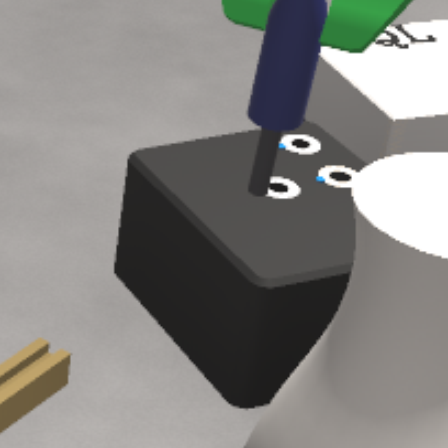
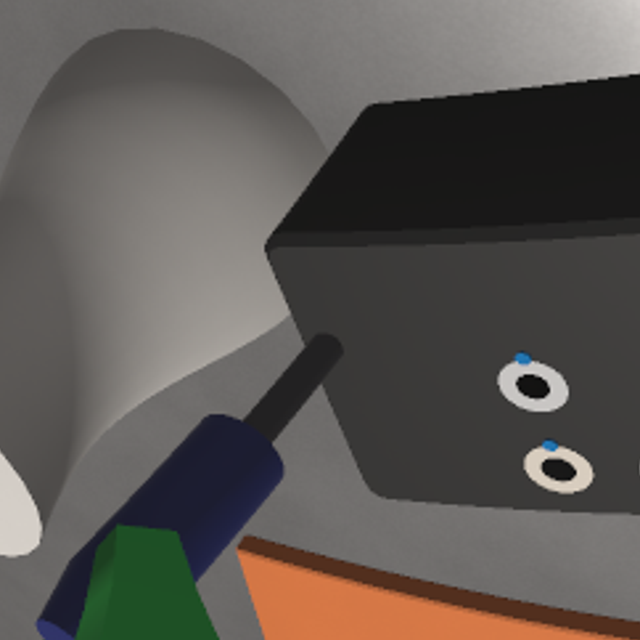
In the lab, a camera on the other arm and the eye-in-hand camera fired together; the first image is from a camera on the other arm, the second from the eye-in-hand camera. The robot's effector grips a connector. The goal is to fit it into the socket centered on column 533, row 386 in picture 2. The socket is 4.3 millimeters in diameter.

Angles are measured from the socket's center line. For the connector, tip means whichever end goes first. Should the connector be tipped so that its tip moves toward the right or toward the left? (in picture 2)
Its tip should move toward the left.

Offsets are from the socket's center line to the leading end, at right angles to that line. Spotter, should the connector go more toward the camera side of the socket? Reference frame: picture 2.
No

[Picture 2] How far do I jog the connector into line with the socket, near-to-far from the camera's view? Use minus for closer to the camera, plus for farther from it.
+5 mm

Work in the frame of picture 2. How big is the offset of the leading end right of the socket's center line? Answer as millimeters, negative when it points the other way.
-23

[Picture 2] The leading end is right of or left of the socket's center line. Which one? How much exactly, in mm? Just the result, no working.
23 mm left
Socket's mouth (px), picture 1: x=278, y=187
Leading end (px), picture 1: x=257, y=192
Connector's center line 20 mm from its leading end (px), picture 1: x=277, y=107
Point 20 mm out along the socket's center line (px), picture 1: x=294, y=104
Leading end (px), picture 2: x=330, y=342
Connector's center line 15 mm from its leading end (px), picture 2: x=257, y=431
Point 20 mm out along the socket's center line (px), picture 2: x=475, y=512
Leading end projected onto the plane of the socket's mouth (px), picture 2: x=370, y=279
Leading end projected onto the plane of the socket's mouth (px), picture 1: x=248, y=240
